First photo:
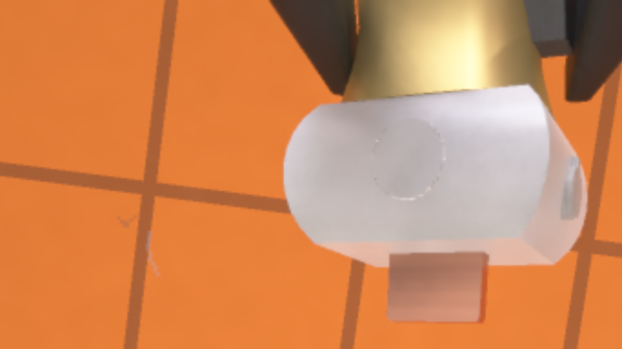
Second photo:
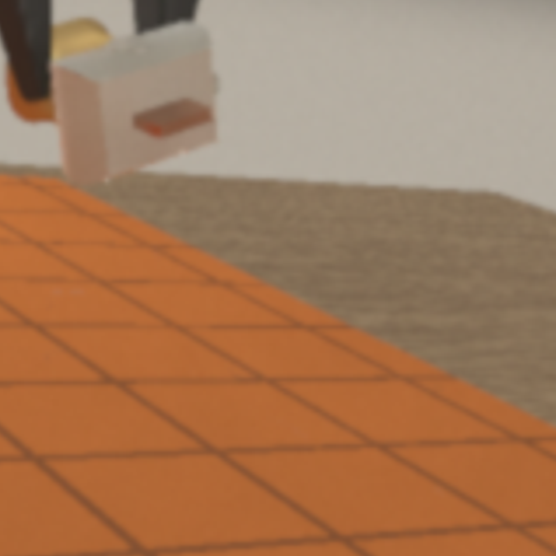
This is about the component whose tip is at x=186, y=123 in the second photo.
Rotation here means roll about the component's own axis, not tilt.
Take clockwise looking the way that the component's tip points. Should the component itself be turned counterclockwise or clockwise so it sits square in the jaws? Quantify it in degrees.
counterclockwise, 19.0°
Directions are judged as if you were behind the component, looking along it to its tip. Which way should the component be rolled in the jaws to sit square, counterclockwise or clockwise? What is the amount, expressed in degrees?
counterclockwise, 19.0°
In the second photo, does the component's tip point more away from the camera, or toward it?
toward
